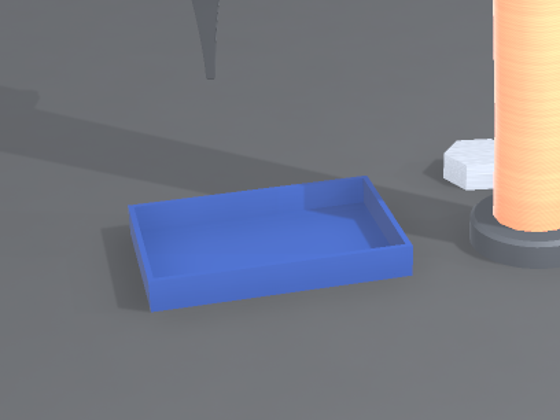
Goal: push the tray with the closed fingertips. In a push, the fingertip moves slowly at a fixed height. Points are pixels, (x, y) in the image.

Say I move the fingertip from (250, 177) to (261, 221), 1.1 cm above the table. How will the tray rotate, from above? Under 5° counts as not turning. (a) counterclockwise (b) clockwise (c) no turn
c
